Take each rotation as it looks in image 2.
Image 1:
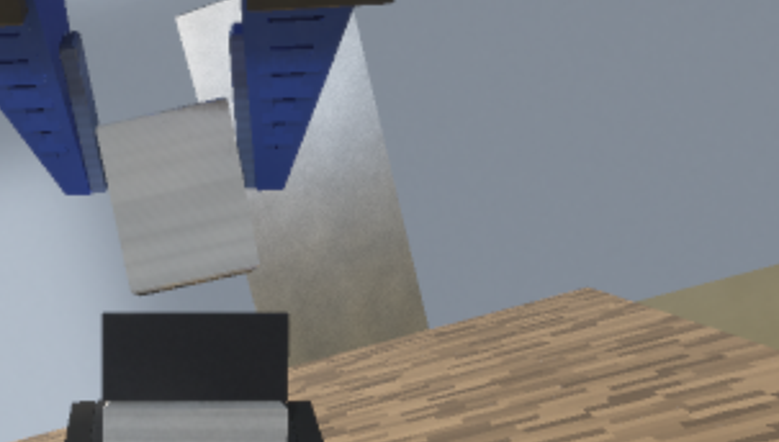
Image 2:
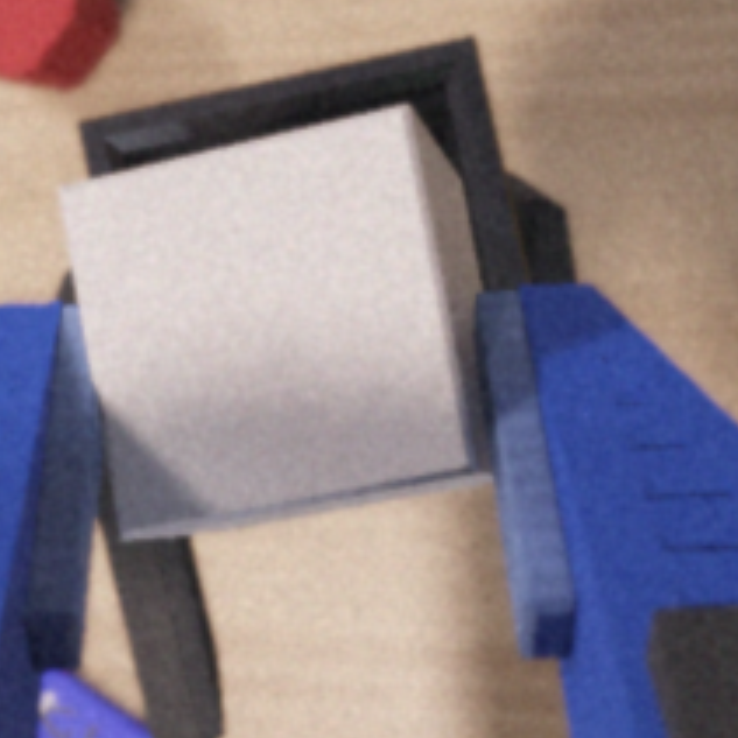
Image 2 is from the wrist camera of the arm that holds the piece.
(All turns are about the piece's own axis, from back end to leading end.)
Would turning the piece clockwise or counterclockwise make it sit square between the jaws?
Clockwise
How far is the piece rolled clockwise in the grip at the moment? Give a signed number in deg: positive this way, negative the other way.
-9
